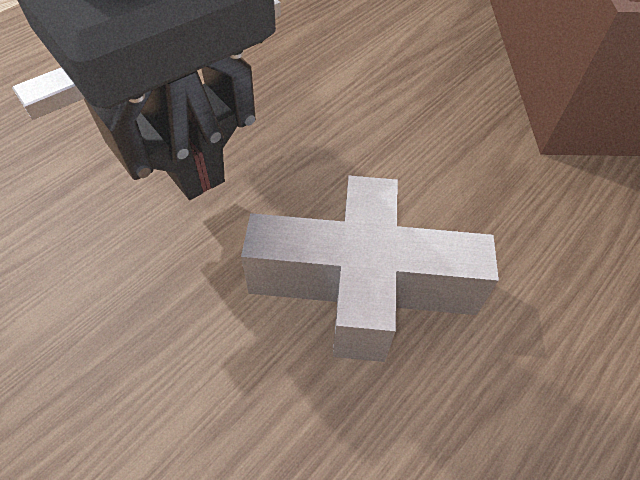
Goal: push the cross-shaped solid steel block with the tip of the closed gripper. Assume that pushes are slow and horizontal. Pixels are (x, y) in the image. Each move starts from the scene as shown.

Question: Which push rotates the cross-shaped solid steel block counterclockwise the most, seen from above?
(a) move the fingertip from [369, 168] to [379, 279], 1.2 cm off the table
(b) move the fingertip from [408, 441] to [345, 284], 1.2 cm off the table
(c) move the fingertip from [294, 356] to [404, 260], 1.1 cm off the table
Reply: (c)

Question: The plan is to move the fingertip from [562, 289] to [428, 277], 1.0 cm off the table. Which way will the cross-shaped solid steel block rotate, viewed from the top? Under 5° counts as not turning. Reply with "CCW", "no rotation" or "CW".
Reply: no rotation

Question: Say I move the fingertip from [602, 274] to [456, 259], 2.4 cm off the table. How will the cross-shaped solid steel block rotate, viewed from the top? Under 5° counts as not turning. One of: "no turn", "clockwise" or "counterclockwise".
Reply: no turn

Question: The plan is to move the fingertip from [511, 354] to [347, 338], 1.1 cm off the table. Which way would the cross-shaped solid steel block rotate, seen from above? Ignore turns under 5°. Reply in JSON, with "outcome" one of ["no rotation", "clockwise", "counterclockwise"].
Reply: {"outcome": "clockwise"}

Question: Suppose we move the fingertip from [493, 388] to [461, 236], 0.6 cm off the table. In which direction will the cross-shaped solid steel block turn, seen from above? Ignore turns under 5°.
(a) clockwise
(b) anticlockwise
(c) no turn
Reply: b

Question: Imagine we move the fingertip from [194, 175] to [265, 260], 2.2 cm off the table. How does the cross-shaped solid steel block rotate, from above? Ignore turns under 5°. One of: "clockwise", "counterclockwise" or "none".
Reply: counterclockwise

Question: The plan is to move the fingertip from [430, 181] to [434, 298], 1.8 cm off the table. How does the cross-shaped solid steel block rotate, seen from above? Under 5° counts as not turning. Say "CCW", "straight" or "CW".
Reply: CW

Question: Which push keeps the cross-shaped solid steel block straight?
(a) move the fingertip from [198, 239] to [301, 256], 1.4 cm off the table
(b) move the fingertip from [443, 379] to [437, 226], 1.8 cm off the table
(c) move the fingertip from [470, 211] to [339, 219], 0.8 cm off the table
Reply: (a)

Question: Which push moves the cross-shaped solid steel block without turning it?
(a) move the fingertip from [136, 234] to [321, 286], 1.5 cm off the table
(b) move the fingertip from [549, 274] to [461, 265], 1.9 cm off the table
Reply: (b)
